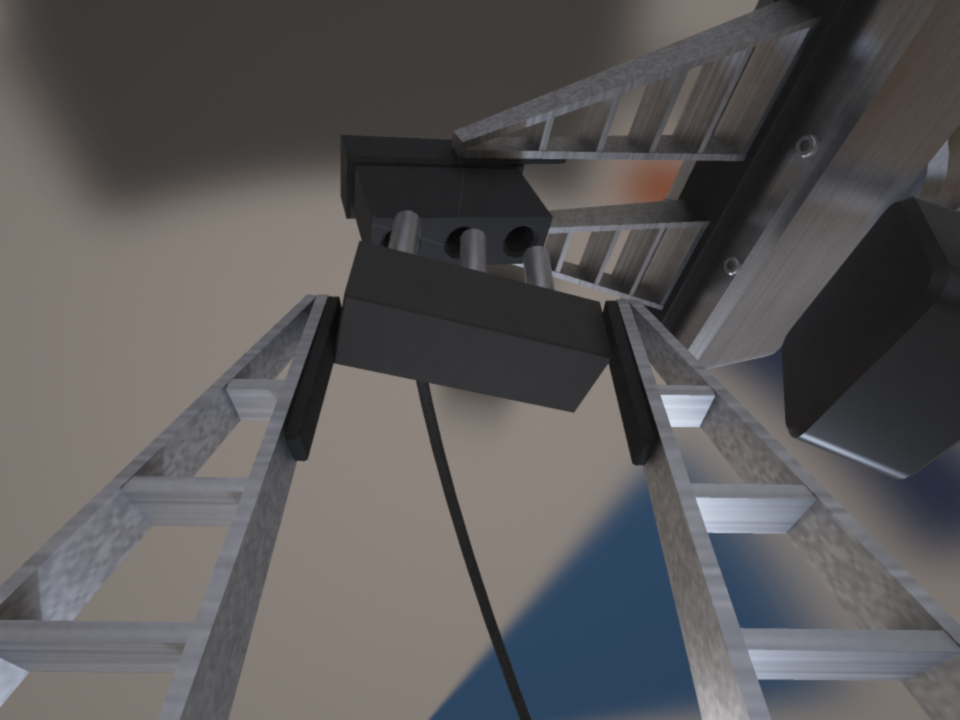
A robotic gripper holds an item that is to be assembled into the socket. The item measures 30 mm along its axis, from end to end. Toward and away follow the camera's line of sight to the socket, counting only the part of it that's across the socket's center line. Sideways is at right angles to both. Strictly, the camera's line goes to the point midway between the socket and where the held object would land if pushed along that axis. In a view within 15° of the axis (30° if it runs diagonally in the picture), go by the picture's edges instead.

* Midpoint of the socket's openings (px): (463, 242)
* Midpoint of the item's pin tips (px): (473, 240)
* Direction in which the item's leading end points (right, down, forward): [0.01, -0.71, 0.70]
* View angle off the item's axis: 33°
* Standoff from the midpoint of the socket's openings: 4 mm
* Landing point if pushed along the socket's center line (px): (466, 226)
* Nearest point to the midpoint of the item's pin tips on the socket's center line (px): (470, 256)
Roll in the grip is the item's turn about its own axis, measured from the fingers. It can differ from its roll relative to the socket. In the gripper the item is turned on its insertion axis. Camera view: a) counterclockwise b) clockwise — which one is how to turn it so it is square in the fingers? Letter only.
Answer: a
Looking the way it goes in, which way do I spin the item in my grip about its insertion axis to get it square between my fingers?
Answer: Counterclockwise
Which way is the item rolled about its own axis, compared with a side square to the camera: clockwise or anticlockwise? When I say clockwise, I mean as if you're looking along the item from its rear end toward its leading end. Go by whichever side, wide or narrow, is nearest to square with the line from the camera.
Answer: Clockwise
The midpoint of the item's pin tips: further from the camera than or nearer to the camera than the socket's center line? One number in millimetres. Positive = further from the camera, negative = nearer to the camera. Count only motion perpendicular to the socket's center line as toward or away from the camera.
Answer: -3
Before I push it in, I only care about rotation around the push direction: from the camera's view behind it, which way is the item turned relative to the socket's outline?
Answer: Clockwise
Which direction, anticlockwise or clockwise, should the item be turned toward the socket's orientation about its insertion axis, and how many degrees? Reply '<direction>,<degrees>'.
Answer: anticlockwise,7
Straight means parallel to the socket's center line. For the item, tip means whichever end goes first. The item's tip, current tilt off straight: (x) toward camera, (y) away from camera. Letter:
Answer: y
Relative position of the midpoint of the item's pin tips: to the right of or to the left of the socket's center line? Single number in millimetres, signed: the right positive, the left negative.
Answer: 2
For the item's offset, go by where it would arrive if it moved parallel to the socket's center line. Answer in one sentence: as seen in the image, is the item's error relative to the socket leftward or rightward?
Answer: Its error is rightward.
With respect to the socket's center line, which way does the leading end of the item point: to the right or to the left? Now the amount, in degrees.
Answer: Right, 15°
